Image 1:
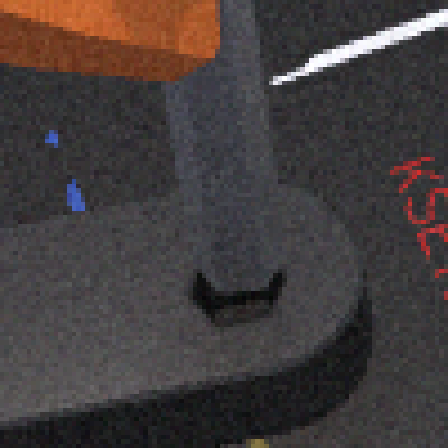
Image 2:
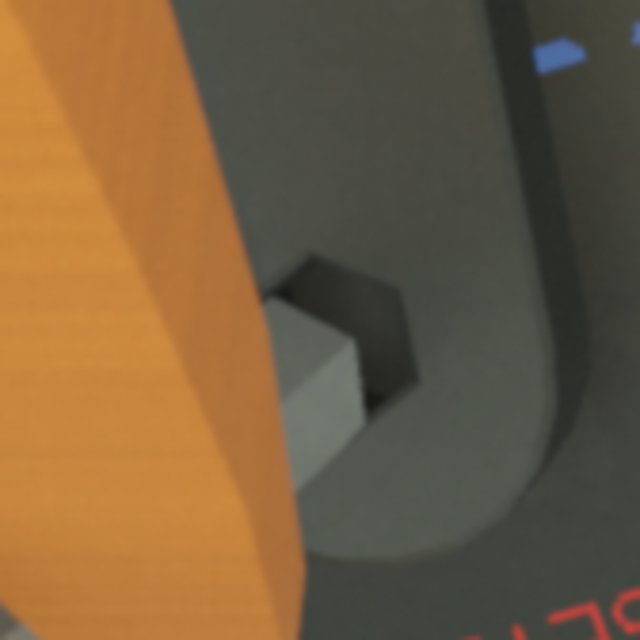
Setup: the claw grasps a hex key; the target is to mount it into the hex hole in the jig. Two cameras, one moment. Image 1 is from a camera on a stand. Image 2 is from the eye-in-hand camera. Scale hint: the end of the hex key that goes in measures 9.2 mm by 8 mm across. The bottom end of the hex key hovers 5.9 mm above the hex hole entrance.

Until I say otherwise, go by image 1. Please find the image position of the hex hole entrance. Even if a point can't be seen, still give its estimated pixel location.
(236, 283)

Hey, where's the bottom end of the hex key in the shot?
(239, 259)

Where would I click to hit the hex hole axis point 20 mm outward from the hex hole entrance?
(213, 176)

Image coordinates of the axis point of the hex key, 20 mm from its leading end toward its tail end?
(223, 149)

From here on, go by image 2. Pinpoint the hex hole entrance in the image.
(327, 346)

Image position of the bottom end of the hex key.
(287, 381)

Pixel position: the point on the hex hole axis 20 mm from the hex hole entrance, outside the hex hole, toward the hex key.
(234, 409)

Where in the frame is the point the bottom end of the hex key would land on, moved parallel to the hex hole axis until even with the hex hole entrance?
(313, 363)

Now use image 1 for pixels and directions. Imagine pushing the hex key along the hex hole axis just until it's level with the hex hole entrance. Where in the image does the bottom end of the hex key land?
(246, 290)

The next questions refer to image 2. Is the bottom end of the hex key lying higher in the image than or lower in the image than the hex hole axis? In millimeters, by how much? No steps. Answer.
1 mm lower

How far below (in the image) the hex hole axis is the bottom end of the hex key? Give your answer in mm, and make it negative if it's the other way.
+1

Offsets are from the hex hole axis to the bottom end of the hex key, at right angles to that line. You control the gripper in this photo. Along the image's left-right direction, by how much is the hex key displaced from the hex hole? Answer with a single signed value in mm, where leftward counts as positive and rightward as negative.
+1 mm

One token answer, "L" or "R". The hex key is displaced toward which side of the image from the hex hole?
L

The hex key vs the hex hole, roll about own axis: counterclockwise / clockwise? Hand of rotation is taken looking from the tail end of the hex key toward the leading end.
Clockwise

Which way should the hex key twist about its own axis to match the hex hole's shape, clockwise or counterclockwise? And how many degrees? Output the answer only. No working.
6° counterclockwise

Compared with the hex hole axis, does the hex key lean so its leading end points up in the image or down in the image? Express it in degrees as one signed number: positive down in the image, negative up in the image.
-2
